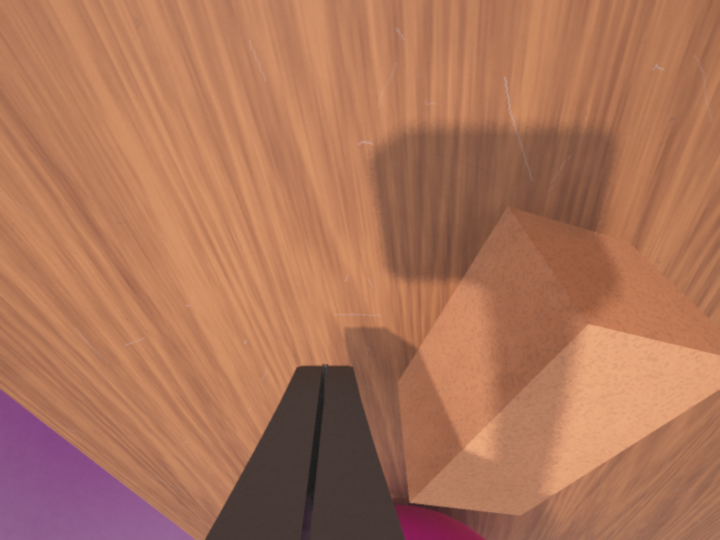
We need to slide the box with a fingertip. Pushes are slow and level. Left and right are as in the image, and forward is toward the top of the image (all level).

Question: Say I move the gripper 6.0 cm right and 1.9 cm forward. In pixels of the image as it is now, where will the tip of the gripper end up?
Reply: (569, 323)

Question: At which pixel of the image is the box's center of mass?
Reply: (514, 376)

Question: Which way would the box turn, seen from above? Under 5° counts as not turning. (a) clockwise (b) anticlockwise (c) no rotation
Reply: a

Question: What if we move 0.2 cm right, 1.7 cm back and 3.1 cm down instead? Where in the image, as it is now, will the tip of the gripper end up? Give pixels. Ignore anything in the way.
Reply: (340, 331)

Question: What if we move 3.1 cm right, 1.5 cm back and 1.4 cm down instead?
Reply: (423, 364)

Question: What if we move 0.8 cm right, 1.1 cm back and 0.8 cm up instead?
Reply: (355, 419)

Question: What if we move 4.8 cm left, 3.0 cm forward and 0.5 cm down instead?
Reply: (115, 278)

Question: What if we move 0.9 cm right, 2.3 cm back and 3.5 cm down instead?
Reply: (358, 332)

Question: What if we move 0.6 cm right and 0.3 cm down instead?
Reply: (348, 362)
